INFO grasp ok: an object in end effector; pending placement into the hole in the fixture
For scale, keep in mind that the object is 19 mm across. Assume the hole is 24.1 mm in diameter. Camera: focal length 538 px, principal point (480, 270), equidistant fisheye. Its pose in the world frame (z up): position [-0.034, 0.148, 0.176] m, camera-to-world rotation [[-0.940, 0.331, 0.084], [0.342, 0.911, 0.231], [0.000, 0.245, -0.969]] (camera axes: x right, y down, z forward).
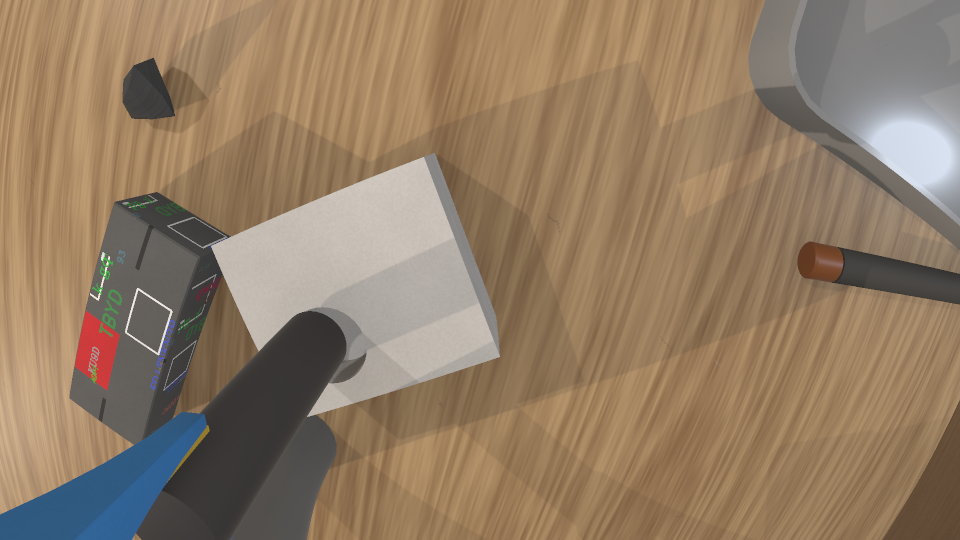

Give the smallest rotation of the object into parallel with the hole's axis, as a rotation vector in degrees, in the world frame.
[1, -4, 0]
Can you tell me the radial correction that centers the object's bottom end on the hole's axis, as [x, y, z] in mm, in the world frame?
[-0.5, 3.7, 0.0]
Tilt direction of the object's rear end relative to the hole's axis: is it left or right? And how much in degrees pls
left, 3 degrees
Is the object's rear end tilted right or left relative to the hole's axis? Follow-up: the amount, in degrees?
left, 3 degrees
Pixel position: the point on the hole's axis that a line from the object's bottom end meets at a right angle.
(321, 353)
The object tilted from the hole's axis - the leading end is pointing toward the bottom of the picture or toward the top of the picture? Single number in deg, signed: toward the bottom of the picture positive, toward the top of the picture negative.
-3
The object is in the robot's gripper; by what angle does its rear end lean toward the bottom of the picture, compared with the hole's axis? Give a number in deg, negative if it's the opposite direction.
3
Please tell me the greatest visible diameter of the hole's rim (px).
82 px
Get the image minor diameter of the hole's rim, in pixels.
72 px
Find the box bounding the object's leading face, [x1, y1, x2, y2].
[284, 311, 346, 372]
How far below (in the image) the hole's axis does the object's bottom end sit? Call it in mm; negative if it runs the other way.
-3
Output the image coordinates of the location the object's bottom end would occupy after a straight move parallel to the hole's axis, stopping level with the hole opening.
(319, 335)
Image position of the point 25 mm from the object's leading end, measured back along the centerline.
(281, 384)
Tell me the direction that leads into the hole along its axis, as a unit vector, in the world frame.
[0.00, 0.00, -1.00]
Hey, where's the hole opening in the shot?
(326, 346)
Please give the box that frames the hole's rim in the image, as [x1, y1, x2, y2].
[288, 307, 366, 383]
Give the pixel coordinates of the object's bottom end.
(314, 342)
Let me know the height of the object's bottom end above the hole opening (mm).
5 mm
